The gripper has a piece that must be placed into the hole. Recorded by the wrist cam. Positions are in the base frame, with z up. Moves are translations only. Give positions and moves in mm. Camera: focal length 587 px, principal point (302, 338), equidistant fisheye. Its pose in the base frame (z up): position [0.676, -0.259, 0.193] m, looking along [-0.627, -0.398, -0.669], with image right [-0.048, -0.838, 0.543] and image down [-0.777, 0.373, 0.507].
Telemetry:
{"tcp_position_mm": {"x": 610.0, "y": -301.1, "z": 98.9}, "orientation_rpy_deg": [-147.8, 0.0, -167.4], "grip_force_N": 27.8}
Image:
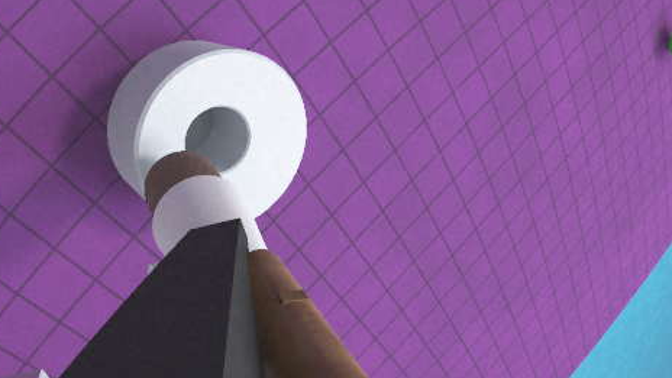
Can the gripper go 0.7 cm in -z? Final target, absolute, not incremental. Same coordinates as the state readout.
{"x": 610.0, "y": -301.1, "z": 91.9}
